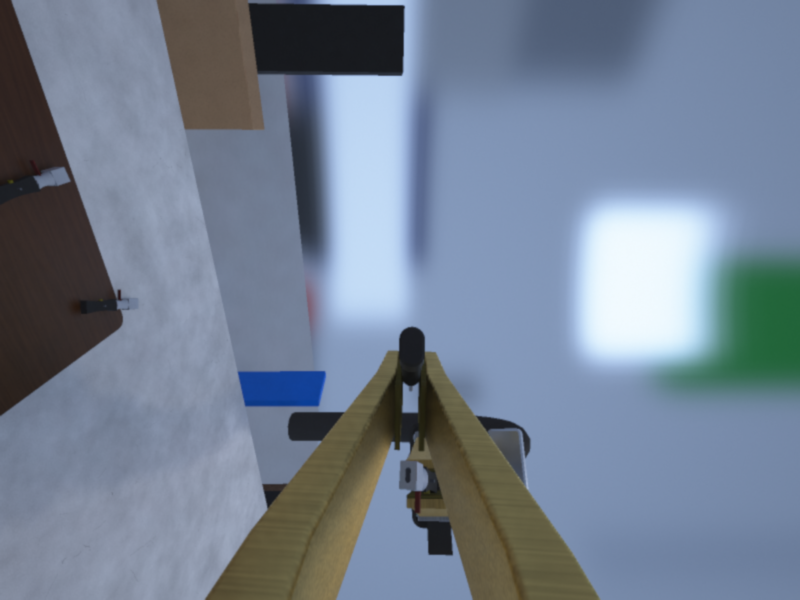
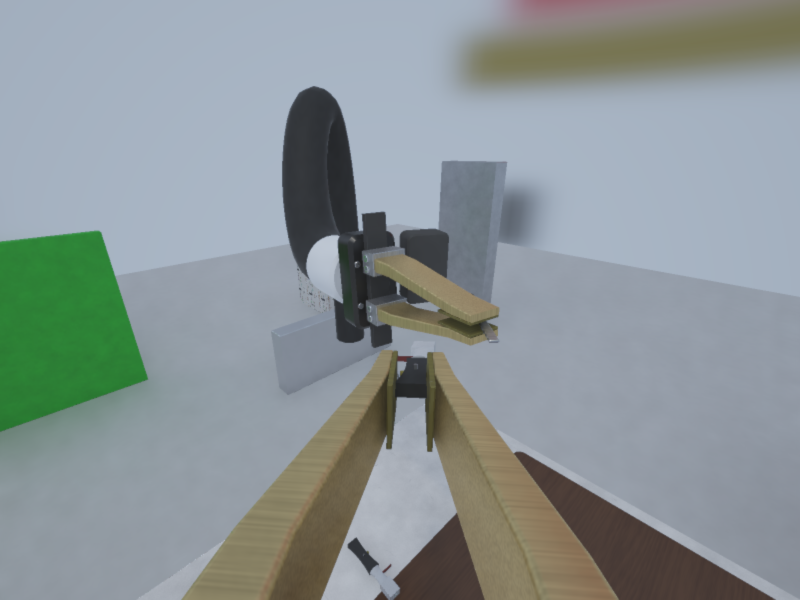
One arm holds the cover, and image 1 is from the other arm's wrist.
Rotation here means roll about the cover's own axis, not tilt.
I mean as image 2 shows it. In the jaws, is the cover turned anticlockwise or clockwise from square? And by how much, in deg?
3° anticlockwise
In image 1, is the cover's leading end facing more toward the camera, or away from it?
Toward
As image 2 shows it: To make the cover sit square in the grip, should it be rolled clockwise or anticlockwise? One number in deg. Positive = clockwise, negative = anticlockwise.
3
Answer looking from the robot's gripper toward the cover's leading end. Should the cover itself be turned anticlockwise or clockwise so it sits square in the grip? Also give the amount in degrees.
3° clockwise
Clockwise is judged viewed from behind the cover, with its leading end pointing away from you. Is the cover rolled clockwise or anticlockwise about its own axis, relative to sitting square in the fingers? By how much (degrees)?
3° anticlockwise
